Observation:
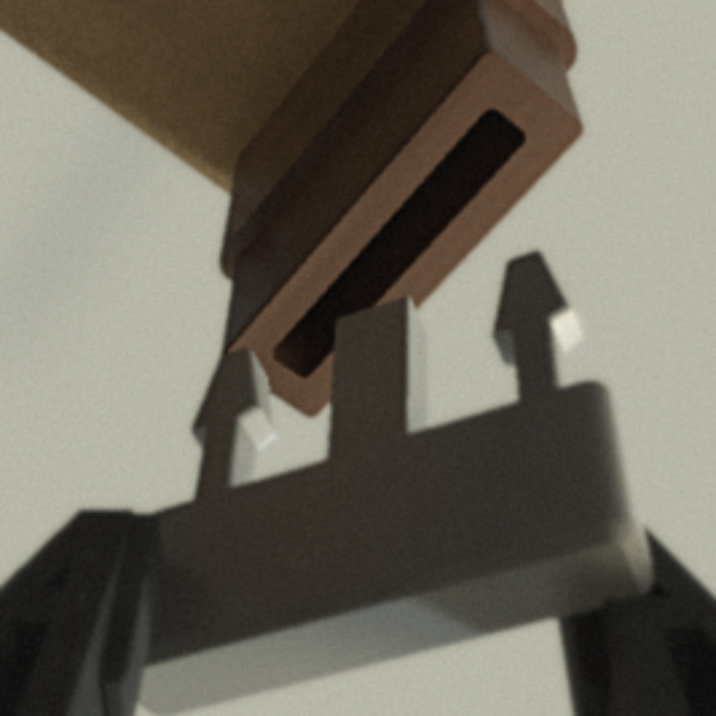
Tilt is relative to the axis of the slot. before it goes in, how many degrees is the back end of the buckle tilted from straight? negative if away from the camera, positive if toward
-4°
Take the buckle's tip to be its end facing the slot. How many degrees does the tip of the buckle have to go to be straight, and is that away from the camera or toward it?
4°, away from the camera
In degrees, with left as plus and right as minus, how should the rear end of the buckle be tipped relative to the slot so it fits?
-2°
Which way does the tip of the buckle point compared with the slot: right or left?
Right
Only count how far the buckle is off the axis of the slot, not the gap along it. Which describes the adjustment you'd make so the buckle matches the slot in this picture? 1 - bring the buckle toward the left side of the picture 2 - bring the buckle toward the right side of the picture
2
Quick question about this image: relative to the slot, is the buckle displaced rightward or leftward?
It's displaced leftward.
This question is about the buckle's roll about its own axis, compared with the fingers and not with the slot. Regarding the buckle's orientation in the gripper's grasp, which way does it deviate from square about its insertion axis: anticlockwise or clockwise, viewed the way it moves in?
Anticlockwise
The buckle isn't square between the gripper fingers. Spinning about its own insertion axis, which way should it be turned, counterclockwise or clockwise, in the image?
clockwise
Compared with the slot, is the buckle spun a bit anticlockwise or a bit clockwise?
clockwise
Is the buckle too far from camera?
No
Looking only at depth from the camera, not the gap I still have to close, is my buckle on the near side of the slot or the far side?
It's on the near side.
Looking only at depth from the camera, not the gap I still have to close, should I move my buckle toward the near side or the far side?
Toward the far side.
